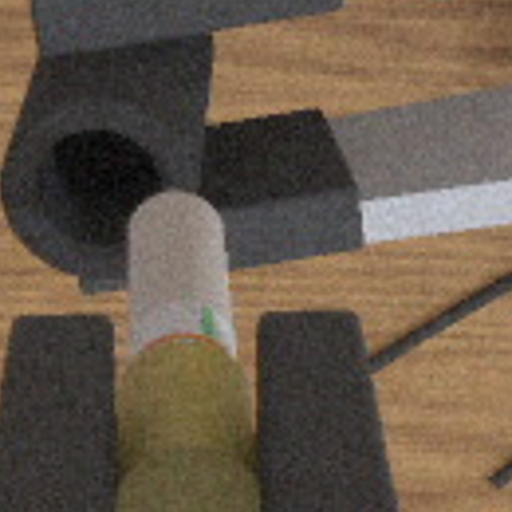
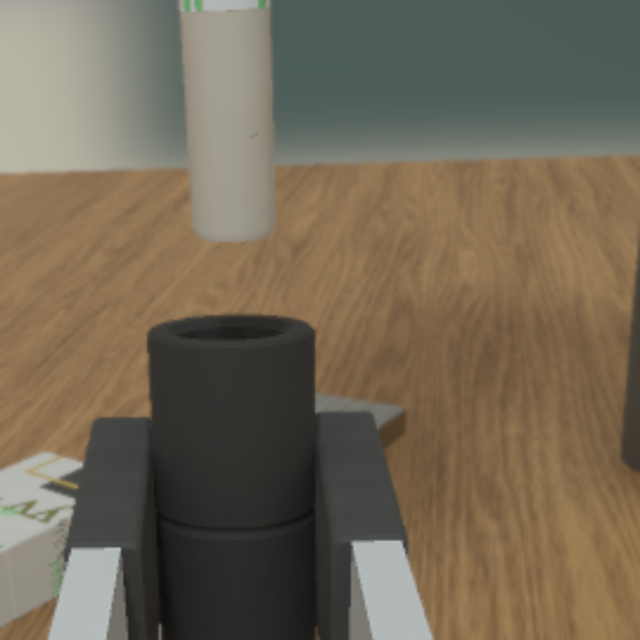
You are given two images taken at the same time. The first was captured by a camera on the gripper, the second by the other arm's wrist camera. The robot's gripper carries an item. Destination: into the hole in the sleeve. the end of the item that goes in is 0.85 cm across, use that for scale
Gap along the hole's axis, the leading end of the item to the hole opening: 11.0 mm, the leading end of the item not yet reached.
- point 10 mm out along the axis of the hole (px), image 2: [228, 236]
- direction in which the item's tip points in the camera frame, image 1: [-0.03, -0.52, 0.85]
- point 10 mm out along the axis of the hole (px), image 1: [86, 240]
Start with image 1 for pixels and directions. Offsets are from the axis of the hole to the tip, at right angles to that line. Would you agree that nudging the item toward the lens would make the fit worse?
Yes
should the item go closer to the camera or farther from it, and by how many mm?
farther from the camera, 3 mm
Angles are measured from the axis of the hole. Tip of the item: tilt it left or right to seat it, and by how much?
Right by 5°
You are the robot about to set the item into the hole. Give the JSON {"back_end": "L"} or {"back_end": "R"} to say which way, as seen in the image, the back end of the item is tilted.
{"back_end": "R"}
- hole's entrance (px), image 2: [230, 328]
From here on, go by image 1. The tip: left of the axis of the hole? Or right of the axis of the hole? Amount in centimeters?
right, 0.8 cm
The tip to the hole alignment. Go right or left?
left
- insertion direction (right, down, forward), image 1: [0.05, -0.51, 0.86]
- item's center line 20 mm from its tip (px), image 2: [225, 22]
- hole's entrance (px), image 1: [97, 193]
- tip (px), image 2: [234, 234]
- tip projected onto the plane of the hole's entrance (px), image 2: [237, 342]
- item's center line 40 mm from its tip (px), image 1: [188, 480]
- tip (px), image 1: [175, 230]
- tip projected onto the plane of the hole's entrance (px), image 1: [182, 179]
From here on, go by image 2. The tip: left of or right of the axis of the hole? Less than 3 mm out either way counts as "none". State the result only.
none
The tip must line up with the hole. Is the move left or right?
left
